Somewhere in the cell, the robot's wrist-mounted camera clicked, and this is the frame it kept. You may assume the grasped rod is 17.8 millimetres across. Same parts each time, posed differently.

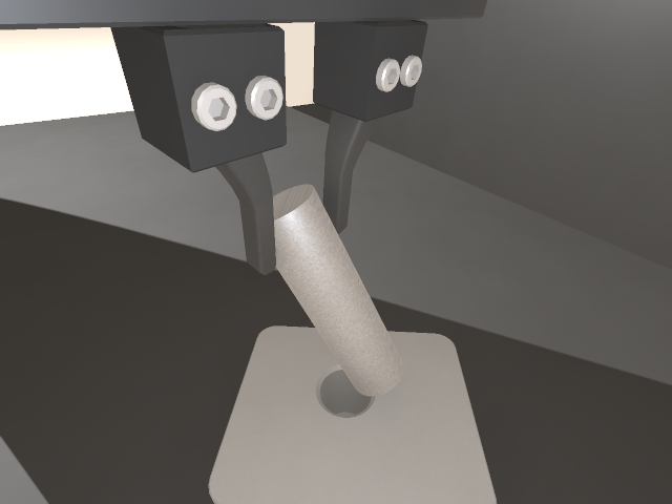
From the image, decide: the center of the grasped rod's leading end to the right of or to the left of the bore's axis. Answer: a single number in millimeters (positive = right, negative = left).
10.1

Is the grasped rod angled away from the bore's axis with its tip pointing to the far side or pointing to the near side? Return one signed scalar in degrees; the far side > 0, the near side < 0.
0

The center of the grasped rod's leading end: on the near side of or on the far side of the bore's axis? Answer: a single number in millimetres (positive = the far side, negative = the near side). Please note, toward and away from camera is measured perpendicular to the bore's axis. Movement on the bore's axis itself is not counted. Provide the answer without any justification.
-0.1
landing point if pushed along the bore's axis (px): [375, 391]
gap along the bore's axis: 11.1 mm

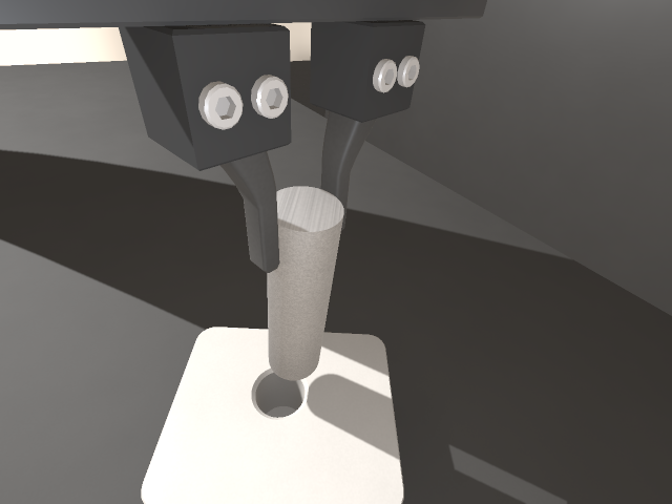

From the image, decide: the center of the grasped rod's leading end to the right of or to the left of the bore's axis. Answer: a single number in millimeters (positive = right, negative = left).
5.1

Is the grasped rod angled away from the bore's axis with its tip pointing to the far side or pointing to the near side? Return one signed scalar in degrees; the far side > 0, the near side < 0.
3

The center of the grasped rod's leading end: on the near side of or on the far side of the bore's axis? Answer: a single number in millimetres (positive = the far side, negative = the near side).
4.4
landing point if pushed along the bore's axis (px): [293, 379]
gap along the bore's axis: 14.9 mm

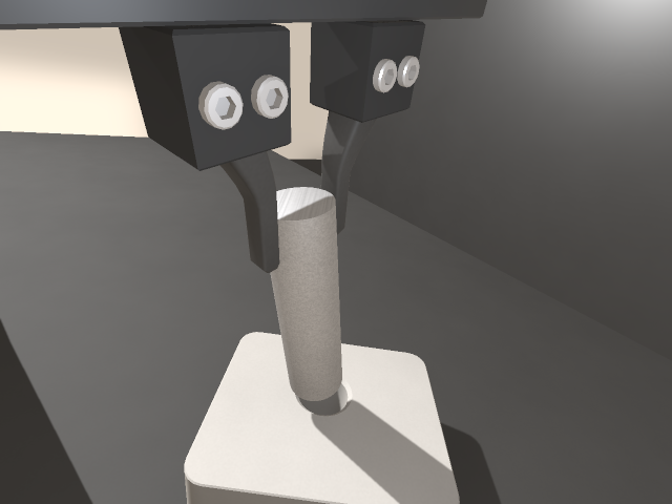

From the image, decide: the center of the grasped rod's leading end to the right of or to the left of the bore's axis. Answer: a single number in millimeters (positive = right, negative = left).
-3.4

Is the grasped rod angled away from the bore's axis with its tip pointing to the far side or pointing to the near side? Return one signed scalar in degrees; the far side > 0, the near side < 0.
9

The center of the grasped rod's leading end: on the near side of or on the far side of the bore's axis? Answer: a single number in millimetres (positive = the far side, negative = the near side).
-5.2
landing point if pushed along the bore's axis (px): [312, 401]
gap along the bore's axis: 11.6 mm

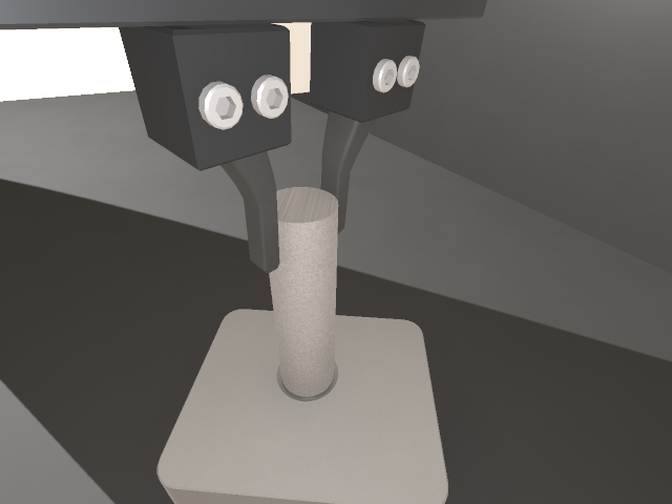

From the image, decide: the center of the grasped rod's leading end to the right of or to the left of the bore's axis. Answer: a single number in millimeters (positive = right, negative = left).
0.1

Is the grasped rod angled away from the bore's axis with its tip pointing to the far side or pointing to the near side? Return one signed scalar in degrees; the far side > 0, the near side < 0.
0

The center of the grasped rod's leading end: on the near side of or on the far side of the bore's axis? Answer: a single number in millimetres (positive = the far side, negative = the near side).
-0.1
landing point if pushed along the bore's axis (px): [307, 372]
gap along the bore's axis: 0.2 mm

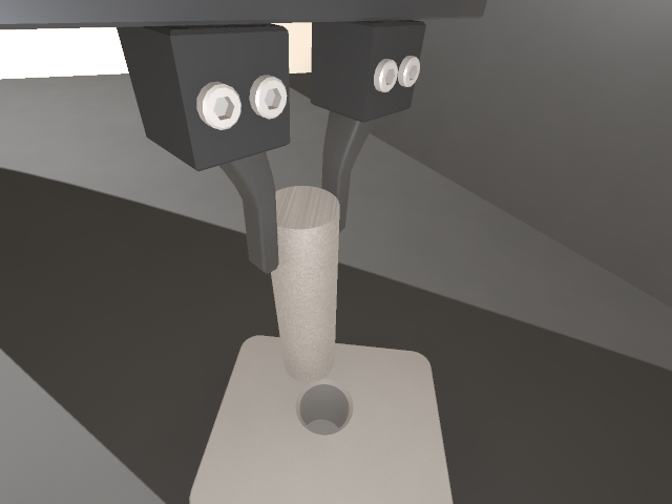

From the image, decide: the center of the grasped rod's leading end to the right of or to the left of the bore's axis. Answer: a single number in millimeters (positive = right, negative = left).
-6.5

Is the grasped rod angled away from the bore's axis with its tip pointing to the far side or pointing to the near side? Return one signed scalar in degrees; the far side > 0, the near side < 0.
3

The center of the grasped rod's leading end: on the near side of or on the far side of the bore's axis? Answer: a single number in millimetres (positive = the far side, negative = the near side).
8.1
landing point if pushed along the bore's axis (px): [308, 383]
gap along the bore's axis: 15.8 mm

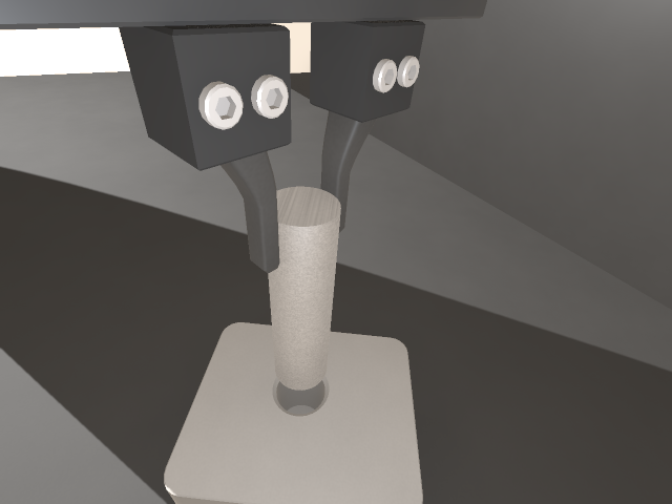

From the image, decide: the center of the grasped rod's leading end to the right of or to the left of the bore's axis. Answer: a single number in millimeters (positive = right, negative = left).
0.0

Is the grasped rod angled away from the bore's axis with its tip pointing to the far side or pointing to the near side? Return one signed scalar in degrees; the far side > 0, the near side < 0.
0

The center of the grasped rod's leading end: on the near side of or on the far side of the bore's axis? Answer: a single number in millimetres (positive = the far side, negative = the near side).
0.0
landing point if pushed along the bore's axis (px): [300, 388]
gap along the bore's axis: 14.2 mm

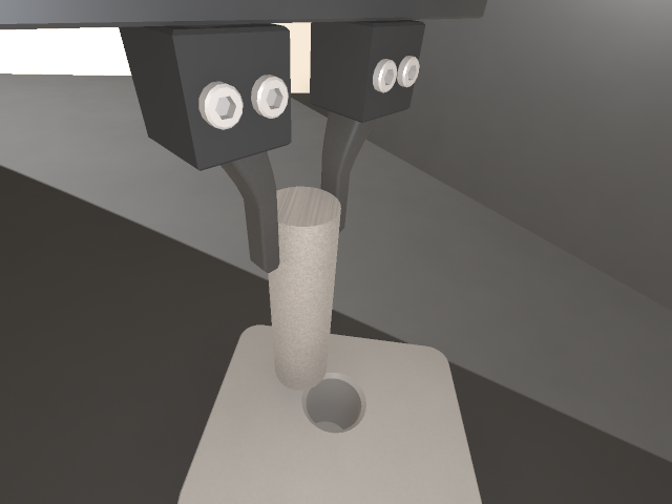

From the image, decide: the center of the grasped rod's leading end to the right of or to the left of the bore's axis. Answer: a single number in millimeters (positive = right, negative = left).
-12.5

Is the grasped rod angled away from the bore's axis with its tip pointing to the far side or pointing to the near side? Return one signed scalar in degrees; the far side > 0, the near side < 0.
3

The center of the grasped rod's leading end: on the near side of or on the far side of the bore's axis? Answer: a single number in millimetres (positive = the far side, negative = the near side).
10.4
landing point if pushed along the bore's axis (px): [301, 368]
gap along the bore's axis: 1.1 mm

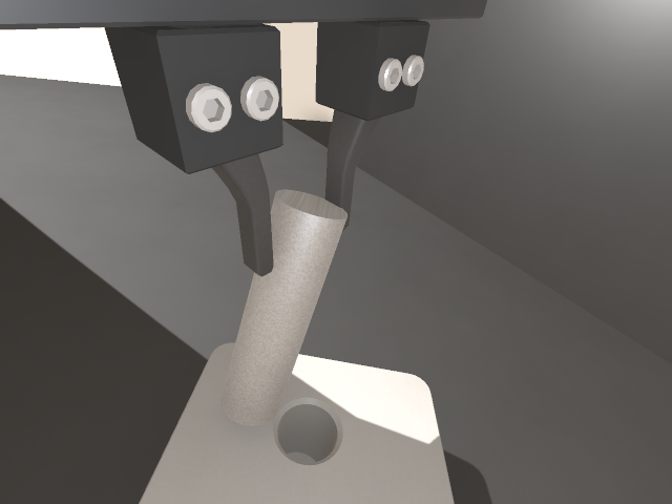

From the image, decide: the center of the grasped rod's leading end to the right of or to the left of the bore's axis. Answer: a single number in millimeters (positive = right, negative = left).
-18.4

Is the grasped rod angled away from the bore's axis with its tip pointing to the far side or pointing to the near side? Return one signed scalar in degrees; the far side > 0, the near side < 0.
-9

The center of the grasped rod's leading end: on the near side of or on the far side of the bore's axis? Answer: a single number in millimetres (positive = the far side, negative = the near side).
5.3
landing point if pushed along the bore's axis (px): [250, 404]
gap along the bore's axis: 1.9 mm
